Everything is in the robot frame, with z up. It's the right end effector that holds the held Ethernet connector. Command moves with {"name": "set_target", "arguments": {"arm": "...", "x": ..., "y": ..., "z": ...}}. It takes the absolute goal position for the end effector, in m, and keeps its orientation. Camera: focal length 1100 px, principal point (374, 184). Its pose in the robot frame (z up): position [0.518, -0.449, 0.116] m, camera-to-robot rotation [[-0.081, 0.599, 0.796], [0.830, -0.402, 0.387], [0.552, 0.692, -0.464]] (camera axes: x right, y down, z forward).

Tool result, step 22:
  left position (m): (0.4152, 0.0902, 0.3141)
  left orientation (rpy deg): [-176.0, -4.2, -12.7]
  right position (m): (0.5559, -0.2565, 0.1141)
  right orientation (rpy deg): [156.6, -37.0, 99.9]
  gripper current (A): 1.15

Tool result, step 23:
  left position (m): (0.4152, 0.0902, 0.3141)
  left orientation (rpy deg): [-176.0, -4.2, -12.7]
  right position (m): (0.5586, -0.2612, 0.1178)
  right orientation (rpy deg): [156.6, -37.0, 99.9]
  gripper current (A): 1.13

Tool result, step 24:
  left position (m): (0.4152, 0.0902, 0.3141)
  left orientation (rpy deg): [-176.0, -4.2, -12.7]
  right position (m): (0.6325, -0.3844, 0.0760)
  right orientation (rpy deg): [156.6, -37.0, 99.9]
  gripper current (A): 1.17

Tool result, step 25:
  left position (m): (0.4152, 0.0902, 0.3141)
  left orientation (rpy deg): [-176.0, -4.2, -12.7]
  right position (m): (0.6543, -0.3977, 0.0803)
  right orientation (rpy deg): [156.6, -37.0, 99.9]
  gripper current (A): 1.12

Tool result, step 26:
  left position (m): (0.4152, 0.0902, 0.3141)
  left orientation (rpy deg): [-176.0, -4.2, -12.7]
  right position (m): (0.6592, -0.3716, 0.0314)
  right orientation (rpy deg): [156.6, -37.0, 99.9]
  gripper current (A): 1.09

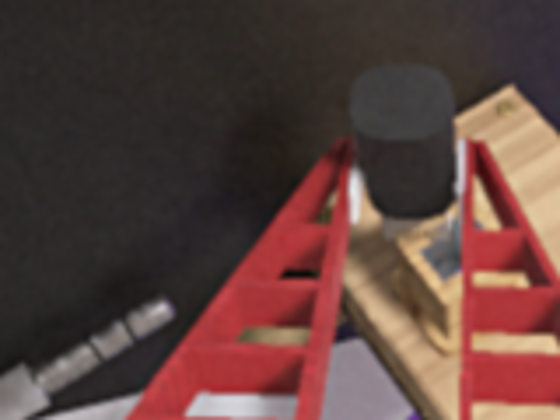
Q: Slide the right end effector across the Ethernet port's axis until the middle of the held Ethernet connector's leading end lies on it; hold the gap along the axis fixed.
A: {"name": "set_target", "arguments": {"arm": "right", "x": 0.6582, "y": -0.3656, "z": 0.0358}}
